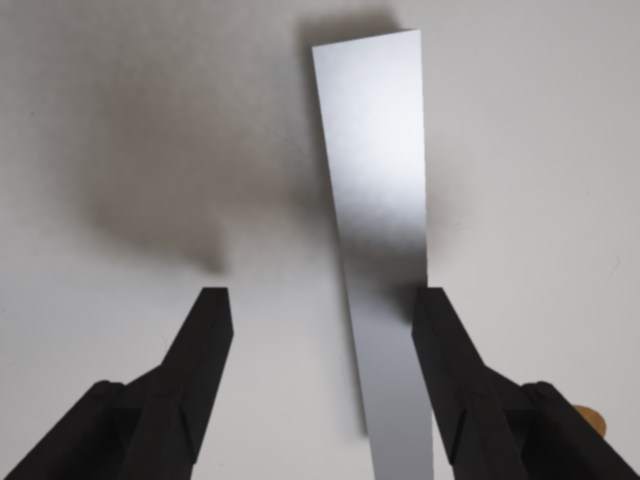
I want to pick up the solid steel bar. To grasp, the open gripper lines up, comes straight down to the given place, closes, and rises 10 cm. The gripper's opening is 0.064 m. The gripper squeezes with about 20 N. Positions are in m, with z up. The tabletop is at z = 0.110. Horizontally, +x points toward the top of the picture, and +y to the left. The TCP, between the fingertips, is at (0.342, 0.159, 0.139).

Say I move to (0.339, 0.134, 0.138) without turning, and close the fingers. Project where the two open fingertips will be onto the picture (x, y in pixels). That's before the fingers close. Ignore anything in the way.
(301, 316) and (480, 316)

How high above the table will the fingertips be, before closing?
0.028 m

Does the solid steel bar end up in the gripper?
No.

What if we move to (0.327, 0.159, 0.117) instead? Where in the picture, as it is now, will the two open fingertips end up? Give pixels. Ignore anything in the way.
(245, 307) and (399, 307)

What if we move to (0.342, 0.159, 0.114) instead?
(243, 272) and (401, 272)

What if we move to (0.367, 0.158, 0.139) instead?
(227, 249) and (426, 249)

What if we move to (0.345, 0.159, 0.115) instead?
(242, 268) and (402, 268)
